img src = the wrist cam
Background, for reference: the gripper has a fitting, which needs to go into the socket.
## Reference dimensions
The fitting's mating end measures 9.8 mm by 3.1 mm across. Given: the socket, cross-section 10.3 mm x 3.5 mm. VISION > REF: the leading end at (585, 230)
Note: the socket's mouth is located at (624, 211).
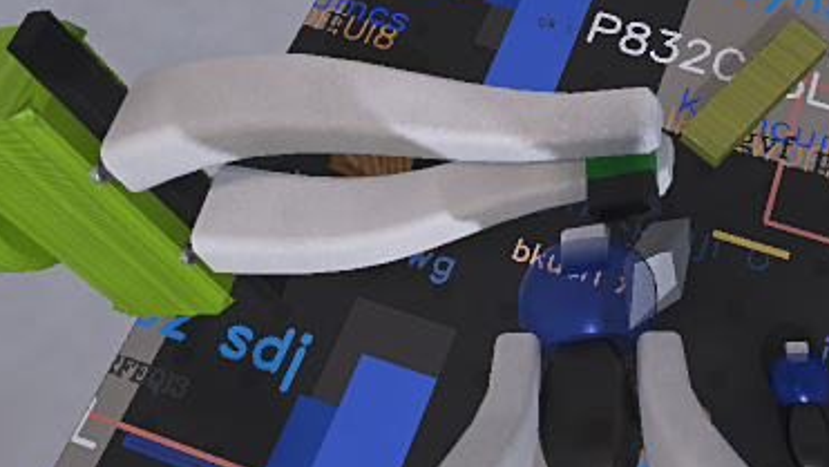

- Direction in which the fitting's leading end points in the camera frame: [-0.03, -0.78, 0.62]
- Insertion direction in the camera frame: [-0.02, -0.78, 0.63]
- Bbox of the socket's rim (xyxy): [598, 203, 650, 219]
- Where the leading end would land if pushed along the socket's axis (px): (584, 218)
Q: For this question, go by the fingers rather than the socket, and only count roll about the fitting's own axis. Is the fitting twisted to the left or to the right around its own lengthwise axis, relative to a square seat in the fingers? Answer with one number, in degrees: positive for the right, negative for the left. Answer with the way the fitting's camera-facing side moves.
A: -15
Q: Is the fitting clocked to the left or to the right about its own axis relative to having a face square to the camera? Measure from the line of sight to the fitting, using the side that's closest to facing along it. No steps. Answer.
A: Left
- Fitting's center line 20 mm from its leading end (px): (587, 321)
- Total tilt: 0 degrees
